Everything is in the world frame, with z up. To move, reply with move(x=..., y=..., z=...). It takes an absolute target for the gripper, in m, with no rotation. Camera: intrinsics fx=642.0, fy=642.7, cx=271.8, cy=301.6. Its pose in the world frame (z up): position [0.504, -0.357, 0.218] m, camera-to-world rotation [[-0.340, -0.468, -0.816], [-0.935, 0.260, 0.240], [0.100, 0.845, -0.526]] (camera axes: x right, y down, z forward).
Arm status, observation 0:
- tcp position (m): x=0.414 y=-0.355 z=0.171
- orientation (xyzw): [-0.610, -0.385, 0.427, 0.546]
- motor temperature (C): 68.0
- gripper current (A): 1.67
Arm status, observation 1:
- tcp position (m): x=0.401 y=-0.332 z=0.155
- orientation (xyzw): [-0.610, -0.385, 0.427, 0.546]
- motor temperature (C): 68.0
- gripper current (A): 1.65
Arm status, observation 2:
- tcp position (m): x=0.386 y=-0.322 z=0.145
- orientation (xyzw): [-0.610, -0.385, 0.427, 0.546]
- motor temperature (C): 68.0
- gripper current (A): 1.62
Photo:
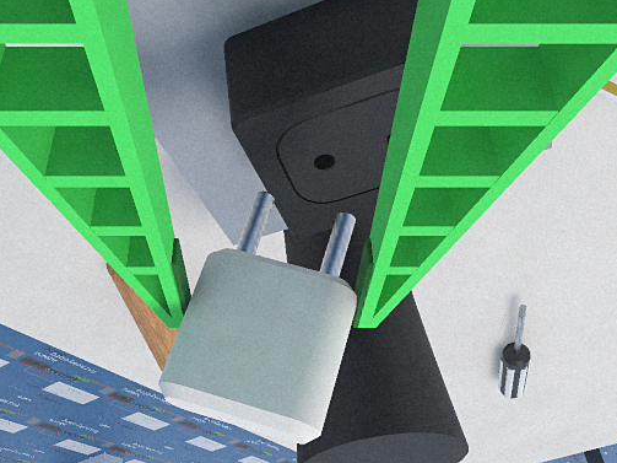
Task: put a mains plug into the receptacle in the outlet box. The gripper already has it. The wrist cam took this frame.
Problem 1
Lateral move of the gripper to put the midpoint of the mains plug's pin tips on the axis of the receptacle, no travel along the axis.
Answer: move(x=0.377, y=-0.336, z=0.145)

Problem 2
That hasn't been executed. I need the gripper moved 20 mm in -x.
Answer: move(x=0.366, y=-0.322, z=0.145)
